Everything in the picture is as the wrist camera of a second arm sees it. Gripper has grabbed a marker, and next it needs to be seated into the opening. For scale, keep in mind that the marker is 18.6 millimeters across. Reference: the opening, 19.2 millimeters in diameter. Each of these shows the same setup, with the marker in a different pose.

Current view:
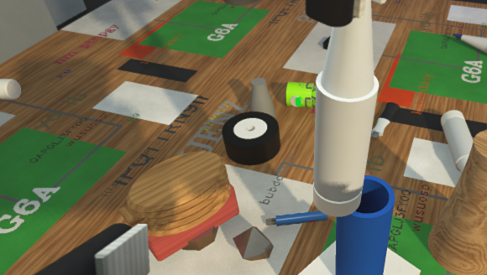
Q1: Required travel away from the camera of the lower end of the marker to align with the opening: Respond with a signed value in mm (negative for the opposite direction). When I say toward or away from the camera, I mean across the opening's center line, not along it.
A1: 7.2
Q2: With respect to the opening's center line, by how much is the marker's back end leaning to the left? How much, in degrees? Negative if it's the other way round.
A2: -3
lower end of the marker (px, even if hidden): (336, 199)
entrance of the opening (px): (365, 195)

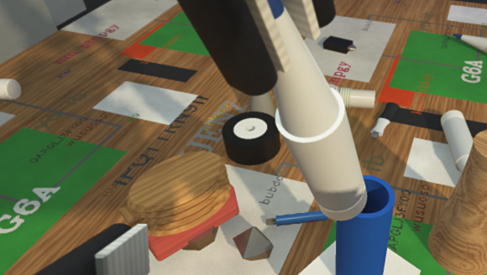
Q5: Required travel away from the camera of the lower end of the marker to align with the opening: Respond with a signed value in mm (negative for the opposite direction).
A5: 11.7
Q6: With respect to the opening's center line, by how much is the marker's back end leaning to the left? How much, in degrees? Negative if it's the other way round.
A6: 9
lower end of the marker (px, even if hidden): (342, 198)
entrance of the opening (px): (365, 195)

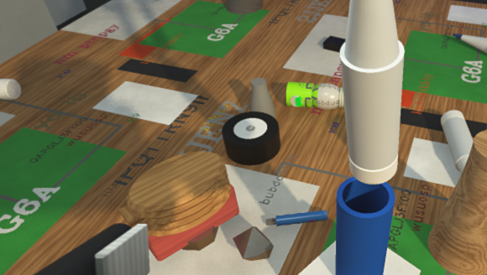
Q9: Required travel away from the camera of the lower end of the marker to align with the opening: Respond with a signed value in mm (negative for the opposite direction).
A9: -3.3
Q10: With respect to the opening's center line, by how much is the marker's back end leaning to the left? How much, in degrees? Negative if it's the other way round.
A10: 4
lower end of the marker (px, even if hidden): (373, 166)
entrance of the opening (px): (365, 195)

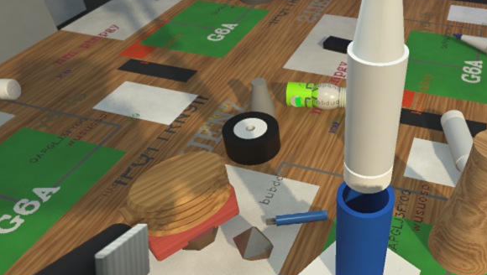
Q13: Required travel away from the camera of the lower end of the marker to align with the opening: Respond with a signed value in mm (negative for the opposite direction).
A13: 0.0
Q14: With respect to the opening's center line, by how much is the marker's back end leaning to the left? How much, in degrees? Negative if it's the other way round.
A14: 0
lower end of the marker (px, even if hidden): (367, 177)
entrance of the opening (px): (365, 195)

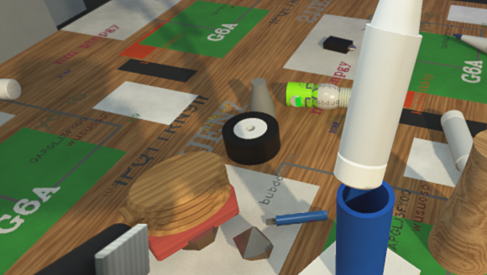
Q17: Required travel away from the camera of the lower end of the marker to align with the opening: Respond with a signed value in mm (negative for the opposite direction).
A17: 5.4
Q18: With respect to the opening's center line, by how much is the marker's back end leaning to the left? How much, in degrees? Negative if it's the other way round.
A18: -9
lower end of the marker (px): (357, 179)
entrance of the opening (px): (365, 195)

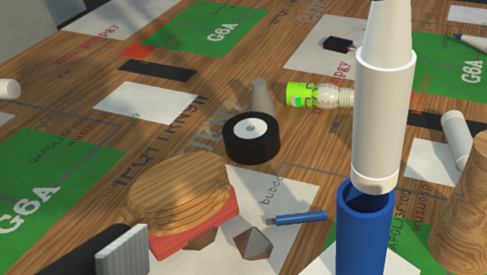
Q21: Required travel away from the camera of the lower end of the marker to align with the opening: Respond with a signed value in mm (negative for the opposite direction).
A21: -1.7
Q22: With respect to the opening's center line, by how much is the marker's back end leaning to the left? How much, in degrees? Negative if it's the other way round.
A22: 0
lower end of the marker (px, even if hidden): (373, 179)
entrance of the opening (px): (365, 195)

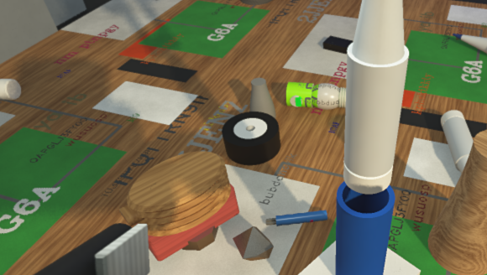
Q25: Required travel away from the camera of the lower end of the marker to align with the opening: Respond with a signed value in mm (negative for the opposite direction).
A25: 0.1
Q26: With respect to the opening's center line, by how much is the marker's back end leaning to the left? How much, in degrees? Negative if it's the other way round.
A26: 0
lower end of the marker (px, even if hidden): (367, 178)
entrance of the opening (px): (365, 195)

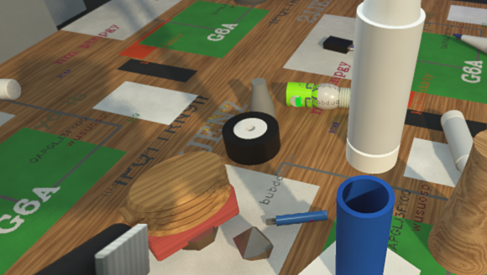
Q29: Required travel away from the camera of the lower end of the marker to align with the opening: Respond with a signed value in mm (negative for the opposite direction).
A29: 3.2
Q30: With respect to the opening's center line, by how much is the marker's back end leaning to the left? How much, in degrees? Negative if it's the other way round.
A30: -2
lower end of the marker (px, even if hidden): (371, 157)
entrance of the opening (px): (365, 195)
